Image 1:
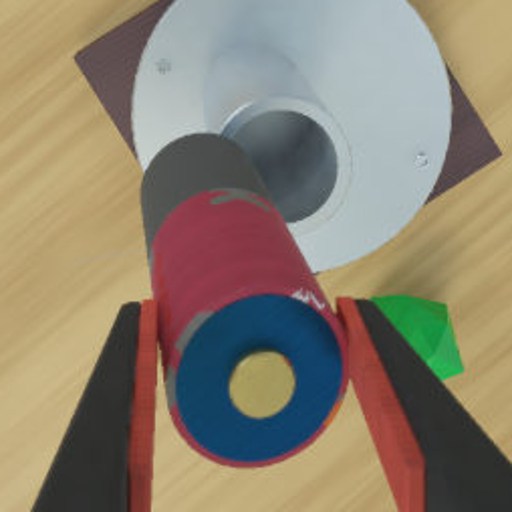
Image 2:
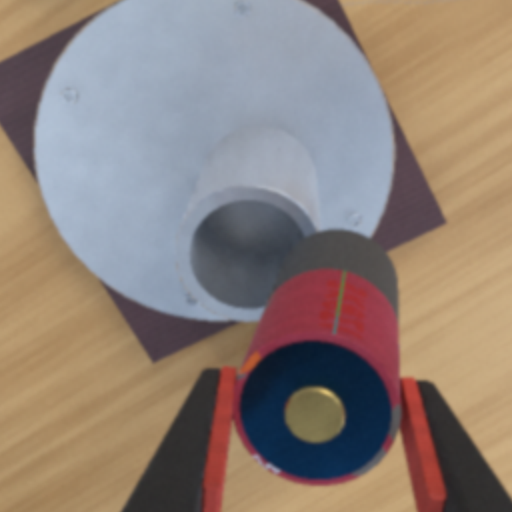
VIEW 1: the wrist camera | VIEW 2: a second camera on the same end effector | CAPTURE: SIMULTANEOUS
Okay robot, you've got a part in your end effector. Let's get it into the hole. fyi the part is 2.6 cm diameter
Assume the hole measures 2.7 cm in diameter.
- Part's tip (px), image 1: (199, 190)
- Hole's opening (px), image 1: (281, 166)
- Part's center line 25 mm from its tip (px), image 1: (223, 263)
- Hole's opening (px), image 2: (249, 255)
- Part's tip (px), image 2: (338, 285)
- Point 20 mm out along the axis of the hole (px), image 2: (243, 295)
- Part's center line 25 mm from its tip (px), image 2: (328, 338)
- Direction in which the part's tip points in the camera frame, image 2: [0.07, -0.20, 0.98]
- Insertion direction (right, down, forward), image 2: [-0.06, -0.26, 0.96]
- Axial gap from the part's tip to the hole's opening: 12 mm
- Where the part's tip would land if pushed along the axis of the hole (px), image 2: (335, 262)
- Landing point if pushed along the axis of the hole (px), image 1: (197, 166)

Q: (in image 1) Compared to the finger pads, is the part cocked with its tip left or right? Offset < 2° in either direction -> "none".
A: Left

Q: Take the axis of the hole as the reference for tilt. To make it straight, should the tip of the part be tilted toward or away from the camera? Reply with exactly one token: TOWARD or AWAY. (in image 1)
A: AWAY

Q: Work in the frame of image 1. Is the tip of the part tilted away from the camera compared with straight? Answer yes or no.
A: no

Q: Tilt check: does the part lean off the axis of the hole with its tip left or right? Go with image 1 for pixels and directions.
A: Left

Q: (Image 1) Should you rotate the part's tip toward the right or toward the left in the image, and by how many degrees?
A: Toward the right, 7°

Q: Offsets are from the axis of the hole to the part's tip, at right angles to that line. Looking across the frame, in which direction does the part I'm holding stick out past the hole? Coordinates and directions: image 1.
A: To the left.

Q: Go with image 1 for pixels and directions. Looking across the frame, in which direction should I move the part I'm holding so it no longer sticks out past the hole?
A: To the right.

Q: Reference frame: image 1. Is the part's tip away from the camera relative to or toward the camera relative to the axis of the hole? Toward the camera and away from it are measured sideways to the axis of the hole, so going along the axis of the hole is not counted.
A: Toward

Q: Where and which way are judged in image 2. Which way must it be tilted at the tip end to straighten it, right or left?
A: left

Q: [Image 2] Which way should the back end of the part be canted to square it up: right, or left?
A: It should be canted right.
